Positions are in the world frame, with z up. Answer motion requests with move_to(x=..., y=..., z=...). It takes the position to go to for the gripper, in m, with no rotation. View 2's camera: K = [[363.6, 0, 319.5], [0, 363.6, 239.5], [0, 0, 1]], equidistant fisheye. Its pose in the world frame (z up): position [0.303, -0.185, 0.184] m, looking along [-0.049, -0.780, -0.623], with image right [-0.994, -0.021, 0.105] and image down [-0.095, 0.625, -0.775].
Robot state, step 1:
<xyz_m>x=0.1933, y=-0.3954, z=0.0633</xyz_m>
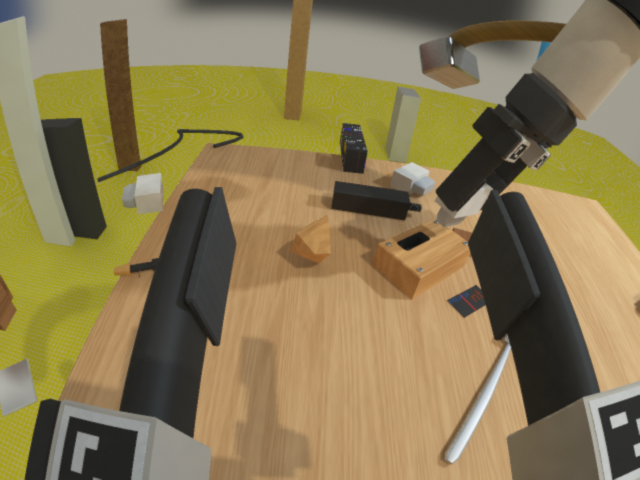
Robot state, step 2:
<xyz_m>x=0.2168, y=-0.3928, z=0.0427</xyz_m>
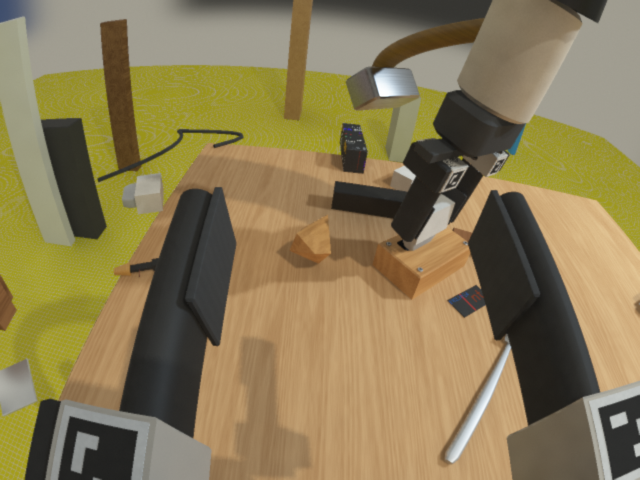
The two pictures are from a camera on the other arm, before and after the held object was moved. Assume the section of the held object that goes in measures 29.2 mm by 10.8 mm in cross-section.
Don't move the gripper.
move_to(x=0.2168, y=-0.3928, z=0.0427)
